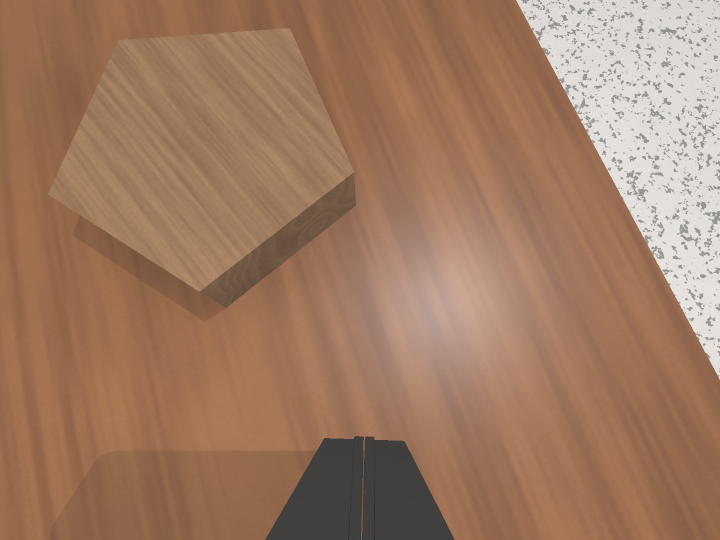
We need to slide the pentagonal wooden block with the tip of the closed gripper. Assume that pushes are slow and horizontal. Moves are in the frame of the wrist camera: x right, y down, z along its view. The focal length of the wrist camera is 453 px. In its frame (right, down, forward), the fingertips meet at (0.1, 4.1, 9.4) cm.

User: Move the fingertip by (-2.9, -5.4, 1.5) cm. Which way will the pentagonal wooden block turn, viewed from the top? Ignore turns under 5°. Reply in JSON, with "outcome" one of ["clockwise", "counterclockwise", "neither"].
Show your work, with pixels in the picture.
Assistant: The push goes from (363, 467) to (243, 218).
In the picture, it goes mostly up.
The center of mass is at (215, 159). Projected to the push's height, it's at (208, 149).
The push's line passes through the center of mass.
Pushing up, through the center of mass, slides it with almost no turn.
Answer: {"outcome": "neither"}

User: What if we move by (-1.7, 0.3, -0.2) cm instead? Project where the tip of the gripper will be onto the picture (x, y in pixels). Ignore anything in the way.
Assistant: (280, 486)
